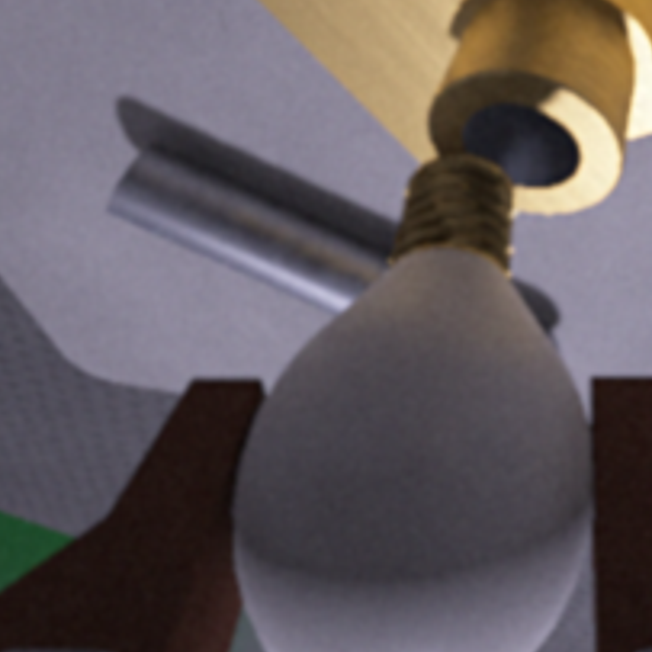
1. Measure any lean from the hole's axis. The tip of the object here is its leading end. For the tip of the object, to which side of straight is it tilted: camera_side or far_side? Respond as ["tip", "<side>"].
["tip", "far_side"]
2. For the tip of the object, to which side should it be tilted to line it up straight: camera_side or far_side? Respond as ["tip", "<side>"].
["tip", "camera_side"]
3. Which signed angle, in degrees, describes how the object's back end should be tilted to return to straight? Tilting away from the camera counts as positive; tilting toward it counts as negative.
+6.3°
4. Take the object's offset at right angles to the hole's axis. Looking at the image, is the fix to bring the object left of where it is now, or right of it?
The fix is to bring it right.
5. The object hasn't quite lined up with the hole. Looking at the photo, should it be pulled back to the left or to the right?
It should be pulled back to the right.
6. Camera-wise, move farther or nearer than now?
Nearer
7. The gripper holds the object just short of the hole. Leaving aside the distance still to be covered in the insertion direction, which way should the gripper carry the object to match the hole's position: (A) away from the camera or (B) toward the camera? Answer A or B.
B
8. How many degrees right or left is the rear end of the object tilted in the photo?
10.3° right.
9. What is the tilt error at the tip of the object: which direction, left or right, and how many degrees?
Left, 10.3°
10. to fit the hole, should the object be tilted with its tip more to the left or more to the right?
right
